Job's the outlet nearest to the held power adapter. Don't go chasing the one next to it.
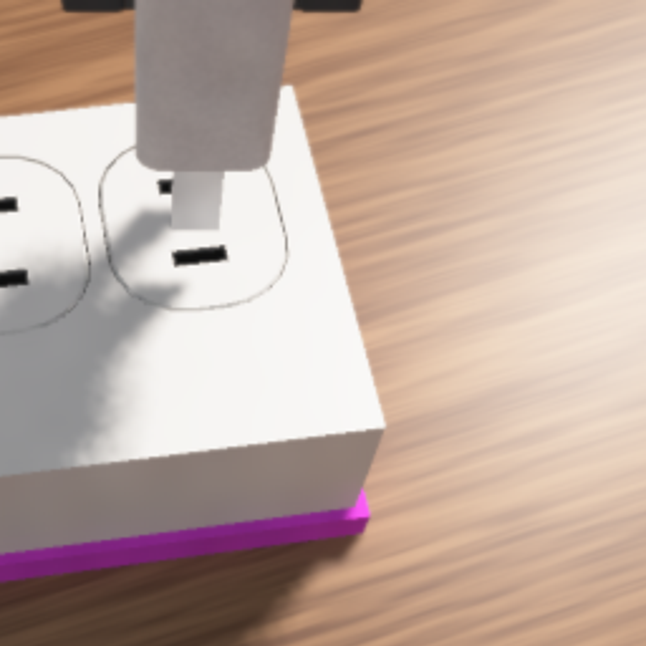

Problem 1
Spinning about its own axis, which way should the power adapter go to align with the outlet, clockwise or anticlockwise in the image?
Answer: It should go anticlockwise.
